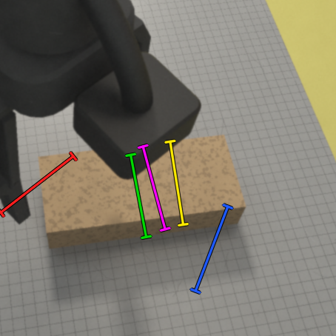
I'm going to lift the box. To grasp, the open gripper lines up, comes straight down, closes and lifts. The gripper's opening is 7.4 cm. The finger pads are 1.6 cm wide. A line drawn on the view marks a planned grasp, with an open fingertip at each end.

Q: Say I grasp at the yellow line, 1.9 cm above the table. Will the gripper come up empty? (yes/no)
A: no
